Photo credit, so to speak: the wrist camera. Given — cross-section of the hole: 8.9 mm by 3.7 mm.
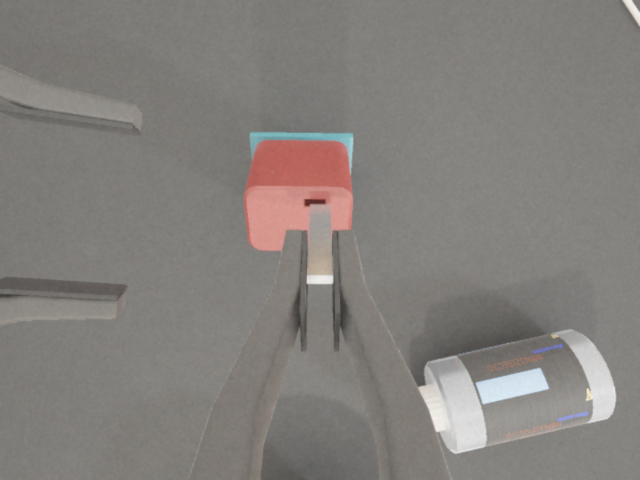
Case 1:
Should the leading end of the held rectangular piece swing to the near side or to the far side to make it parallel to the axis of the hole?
near side

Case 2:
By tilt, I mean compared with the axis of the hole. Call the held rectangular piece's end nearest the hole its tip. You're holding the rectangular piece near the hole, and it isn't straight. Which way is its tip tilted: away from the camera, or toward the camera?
away

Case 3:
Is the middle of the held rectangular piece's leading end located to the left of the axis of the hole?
no

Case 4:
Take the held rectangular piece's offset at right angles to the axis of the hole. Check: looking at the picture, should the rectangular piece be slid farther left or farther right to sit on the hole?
Farther left

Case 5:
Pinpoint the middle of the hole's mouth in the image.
(314, 203)

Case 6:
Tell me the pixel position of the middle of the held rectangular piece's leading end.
(320, 207)

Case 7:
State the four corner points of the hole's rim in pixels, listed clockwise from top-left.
(304, 199), (325, 199), (325, 207), (304, 206)

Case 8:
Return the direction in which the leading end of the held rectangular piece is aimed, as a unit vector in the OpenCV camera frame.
[0.00, -0.55, 0.83]

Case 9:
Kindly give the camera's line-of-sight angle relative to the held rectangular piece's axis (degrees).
29

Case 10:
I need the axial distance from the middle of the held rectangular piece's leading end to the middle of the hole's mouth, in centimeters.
0.37

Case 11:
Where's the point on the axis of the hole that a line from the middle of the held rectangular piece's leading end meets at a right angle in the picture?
(314, 208)

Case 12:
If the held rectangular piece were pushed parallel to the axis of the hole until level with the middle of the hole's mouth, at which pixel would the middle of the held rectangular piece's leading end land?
(320, 202)
